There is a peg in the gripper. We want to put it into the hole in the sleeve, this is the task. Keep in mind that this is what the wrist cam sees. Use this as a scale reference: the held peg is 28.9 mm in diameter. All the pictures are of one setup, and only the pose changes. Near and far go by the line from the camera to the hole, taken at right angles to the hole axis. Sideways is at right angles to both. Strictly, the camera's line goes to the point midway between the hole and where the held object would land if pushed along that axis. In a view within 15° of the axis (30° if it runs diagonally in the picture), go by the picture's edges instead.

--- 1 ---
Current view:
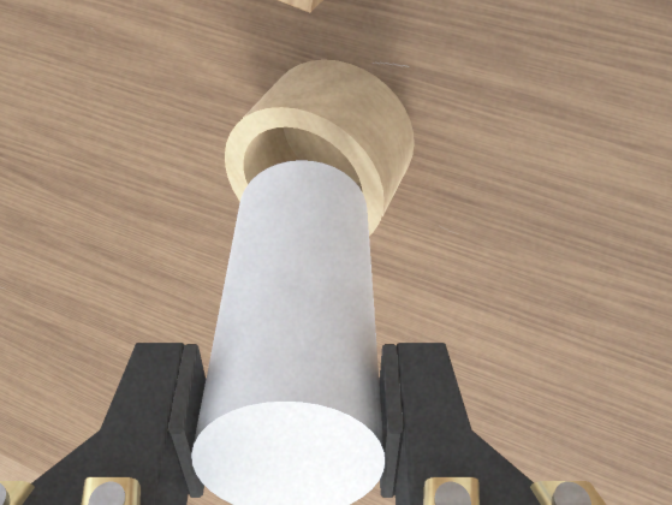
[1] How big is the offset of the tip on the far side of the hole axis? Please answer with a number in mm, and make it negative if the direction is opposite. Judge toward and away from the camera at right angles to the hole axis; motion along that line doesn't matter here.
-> -6.7
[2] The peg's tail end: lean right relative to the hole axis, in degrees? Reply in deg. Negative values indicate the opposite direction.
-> 18

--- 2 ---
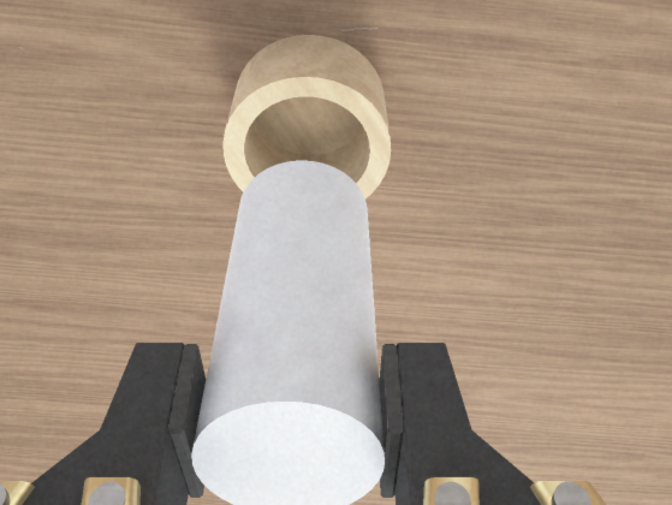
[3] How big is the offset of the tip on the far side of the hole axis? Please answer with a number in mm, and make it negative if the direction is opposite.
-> 0.0
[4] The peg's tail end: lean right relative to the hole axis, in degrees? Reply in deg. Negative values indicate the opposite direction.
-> 0

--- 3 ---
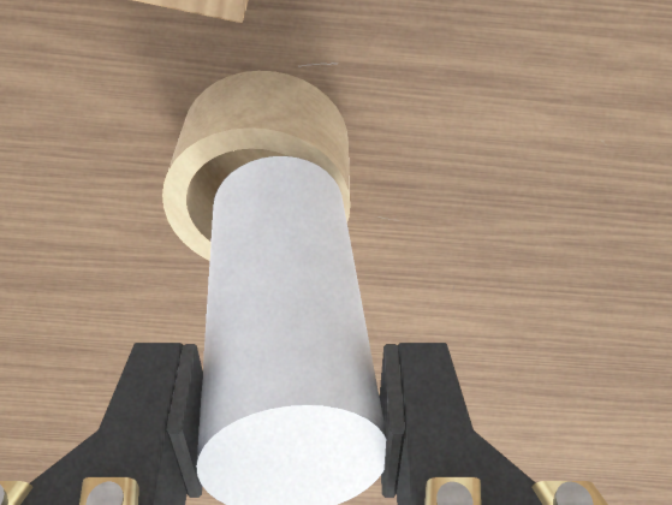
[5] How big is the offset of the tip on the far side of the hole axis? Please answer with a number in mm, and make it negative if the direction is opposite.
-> -3.3
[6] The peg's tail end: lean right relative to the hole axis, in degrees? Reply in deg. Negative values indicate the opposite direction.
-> 6

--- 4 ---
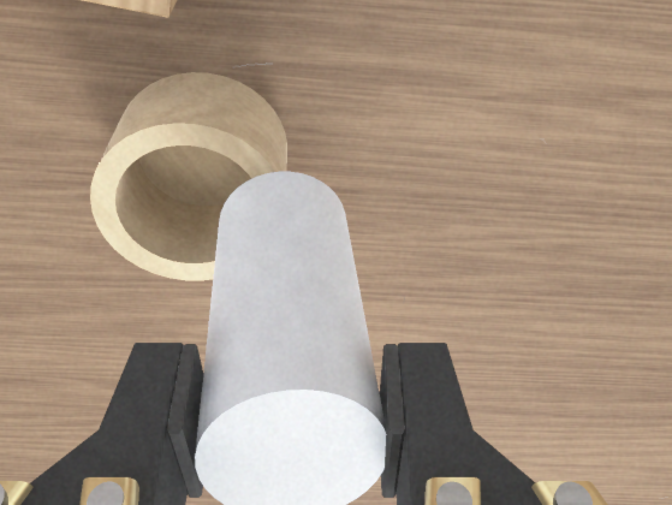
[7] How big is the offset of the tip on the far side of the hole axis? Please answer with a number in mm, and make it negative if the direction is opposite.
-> 1.1
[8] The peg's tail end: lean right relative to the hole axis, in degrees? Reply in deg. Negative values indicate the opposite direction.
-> 2

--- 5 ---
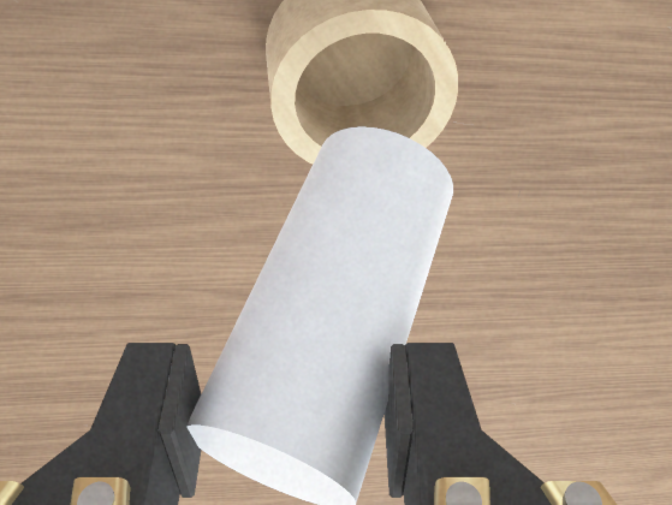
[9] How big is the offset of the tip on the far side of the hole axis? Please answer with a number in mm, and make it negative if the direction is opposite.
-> 6.2
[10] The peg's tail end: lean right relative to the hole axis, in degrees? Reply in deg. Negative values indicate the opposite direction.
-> -31

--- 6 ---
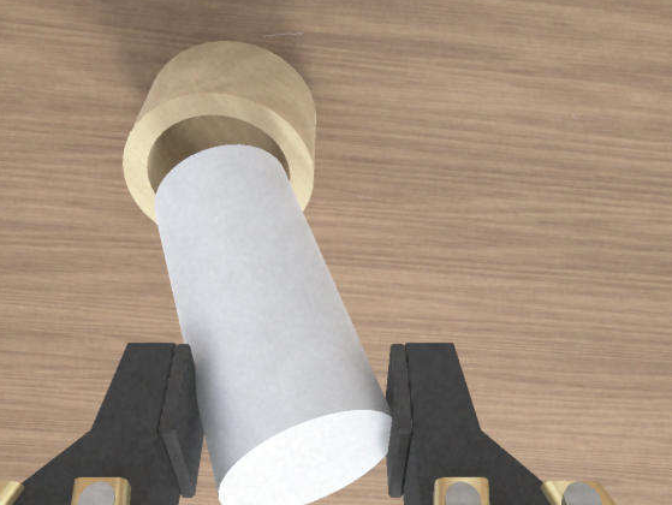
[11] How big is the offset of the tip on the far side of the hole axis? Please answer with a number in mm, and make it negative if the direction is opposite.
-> -1.6
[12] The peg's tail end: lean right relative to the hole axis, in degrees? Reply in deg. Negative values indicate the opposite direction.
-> 21

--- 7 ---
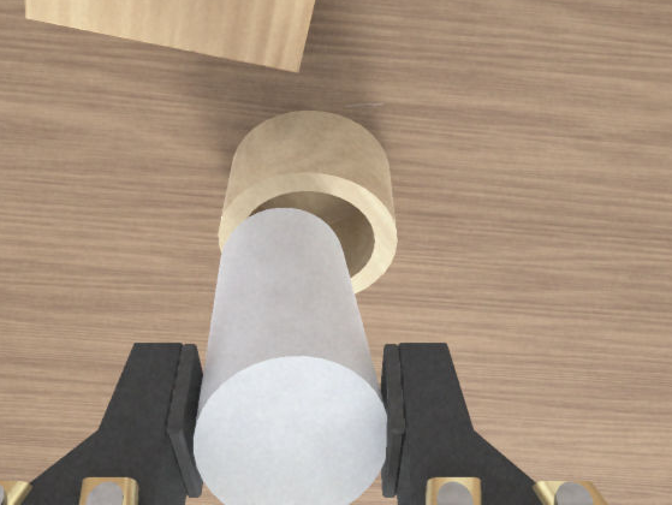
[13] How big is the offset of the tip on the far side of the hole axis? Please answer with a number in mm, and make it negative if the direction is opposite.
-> 0.6
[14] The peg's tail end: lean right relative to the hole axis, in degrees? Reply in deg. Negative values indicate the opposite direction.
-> 4
